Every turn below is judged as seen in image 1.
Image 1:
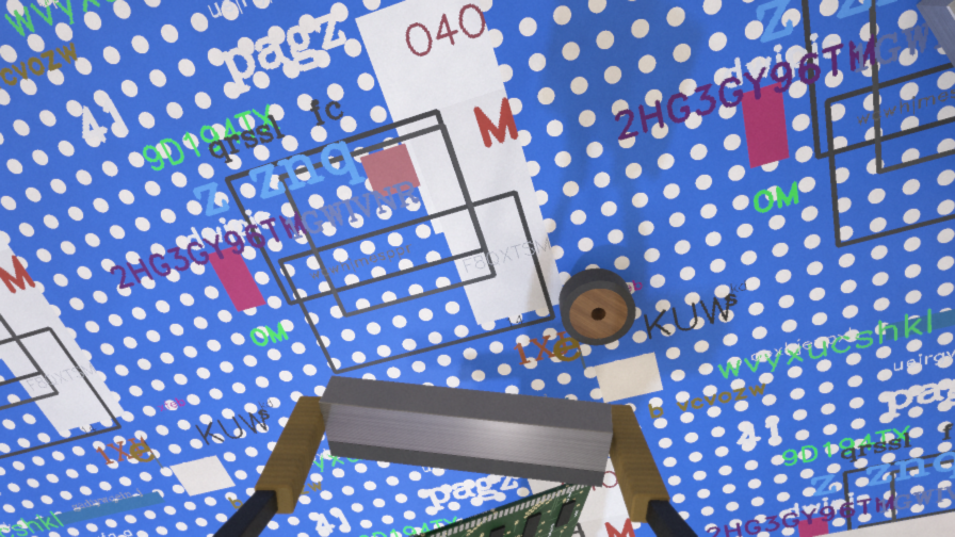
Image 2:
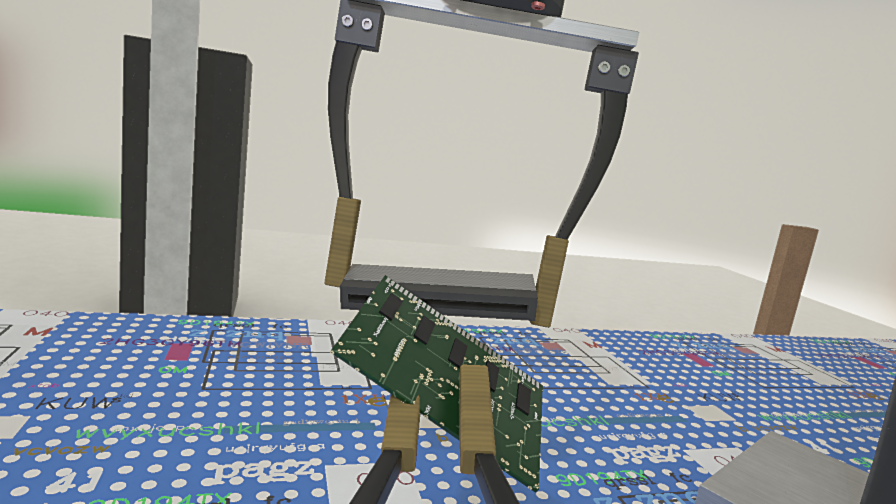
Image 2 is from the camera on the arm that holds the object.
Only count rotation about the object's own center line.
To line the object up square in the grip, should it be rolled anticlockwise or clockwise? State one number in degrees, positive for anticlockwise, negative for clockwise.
-32.0
